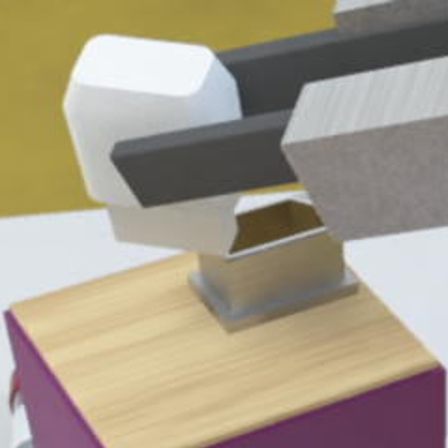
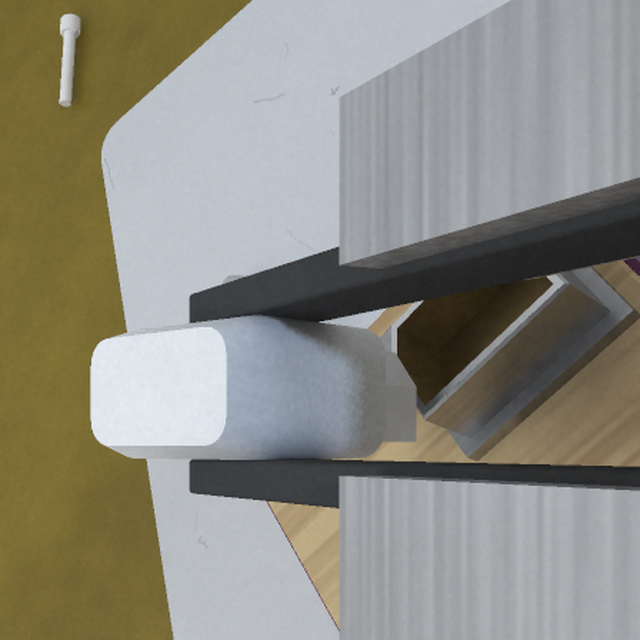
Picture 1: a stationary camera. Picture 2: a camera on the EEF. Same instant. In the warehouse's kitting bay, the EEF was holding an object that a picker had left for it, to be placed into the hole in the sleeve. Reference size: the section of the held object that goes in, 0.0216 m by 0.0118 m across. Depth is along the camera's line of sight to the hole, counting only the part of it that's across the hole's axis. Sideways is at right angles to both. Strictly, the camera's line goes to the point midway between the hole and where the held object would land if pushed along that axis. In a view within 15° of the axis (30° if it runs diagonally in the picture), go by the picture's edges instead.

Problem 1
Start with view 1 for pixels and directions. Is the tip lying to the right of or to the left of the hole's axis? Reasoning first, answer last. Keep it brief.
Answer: Tip at (181, 228), hole at (268, 224)
Gap along the axis ≈ 4.3 mm
Pushed straight in, it lands at (183, 248)
Its miss has a component of 86.9 px left
Scale that way ≈ 5.27 px/mm
Offset = 86.9 / 5.27 = 16.5 mm
Answer: Left
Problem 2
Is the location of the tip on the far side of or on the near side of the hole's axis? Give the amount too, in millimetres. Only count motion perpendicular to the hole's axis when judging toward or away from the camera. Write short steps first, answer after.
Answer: View 1: tip at (181, 228), hole at (268, 224)
View 2: tip at (348, 399), hole at (461, 316)
Let g be the gap along the axis, d the offset away from view 1's camera, and s the offset to the right in view 1
s ≈ -16.5 mm
In view 1 it looks 0.1 mm out along the axis: 0.85 g + 0.53 d + 0.02 s = 0.1
In view 2 it looks 16.7 mm across the axis (down is positive): -0.64 d - 0.77 s = 16.7
Solving: g = 4.4 mm, d = -6.2 mm
Answer: Near side, 6.2 mm
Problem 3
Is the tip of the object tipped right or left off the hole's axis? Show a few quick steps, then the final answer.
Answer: Tip at (181, 228)
30 mm back along its center line: (150, 96)
If it were straight, that would be at (161, 77)
The difference has a component of 12.9 px left
At about 5.85 px/mm, that's 12.9 / 5.85 = 2.2 mm
Its back end leans asin(2.2 / 30) = 4° that way, so its tip points right
Answer: Right
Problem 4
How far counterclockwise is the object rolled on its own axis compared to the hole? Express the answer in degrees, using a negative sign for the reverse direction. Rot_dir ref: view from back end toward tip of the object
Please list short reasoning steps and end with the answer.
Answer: Across its tip, its midline runs from (126, 220) to (236, 235)
Matched to the hole, that would run from (128, 250) to (232, 206)
So it's rolled about 43° clockwise
Answer: -43
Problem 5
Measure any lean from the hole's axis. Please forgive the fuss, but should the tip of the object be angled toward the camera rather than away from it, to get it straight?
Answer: Yes
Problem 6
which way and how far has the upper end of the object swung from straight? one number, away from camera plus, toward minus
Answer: -11°
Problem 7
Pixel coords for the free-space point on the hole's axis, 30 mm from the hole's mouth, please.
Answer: (256, 77)
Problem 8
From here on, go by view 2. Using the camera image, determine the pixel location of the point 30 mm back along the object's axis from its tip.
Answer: (194, 391)
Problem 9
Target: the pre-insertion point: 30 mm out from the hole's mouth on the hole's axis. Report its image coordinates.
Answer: (322, 242)
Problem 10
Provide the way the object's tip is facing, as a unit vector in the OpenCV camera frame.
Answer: [0.75, 0.00, 0.67]
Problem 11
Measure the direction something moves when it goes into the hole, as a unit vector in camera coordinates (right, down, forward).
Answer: [0.73, 0.20, 0.66]
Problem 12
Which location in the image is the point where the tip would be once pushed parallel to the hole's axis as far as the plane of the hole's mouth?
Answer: (367, 406)
